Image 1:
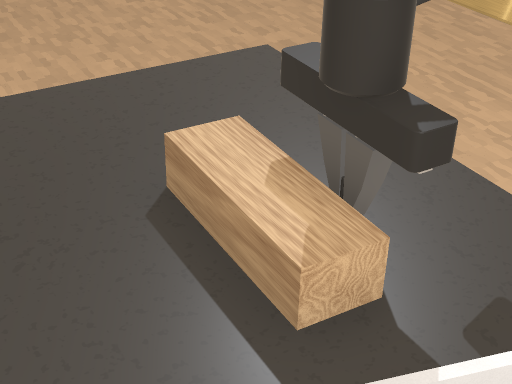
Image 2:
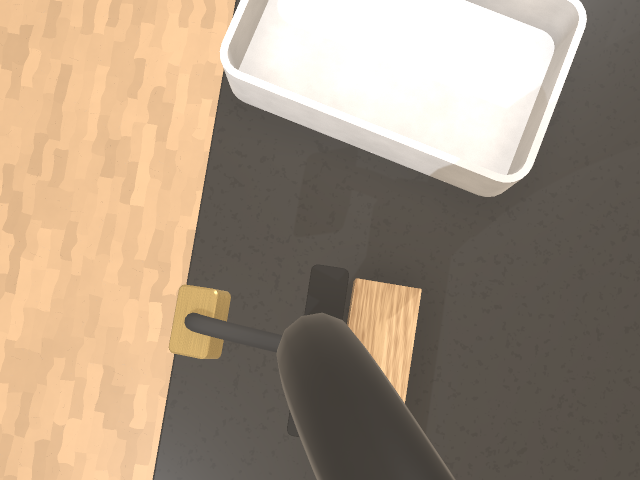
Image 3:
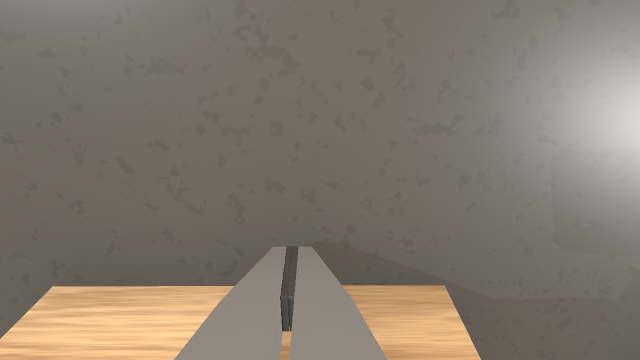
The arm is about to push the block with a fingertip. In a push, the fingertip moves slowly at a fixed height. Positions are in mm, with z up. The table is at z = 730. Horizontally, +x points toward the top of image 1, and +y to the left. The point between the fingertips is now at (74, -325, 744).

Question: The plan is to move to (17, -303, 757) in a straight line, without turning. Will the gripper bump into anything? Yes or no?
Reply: Yes
